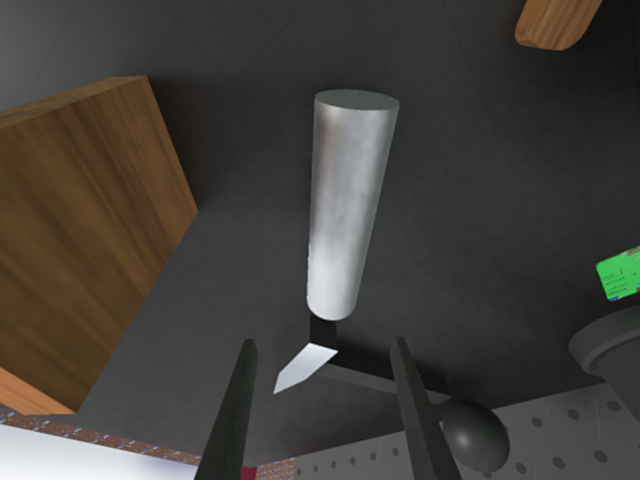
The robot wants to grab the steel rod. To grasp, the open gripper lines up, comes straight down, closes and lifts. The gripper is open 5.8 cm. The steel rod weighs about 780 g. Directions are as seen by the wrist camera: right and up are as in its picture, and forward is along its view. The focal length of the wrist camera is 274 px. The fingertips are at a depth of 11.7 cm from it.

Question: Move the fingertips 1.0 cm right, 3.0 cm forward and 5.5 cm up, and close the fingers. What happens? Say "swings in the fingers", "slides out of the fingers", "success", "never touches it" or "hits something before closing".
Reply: success

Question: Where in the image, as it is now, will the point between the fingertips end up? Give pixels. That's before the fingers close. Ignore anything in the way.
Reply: [341, 221]

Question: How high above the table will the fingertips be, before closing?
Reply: 1.3 cm

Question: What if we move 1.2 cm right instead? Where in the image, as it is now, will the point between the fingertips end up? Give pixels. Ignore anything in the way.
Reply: [352, 346]

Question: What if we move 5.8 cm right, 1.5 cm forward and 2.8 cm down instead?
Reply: [444, 391]

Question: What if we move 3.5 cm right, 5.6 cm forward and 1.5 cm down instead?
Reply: [378, 335]
